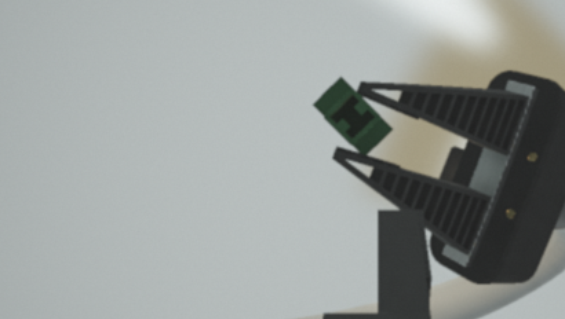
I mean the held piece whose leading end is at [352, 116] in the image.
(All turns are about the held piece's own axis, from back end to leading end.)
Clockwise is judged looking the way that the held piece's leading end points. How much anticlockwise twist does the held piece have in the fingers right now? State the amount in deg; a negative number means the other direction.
25.0
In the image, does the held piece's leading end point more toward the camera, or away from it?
toward
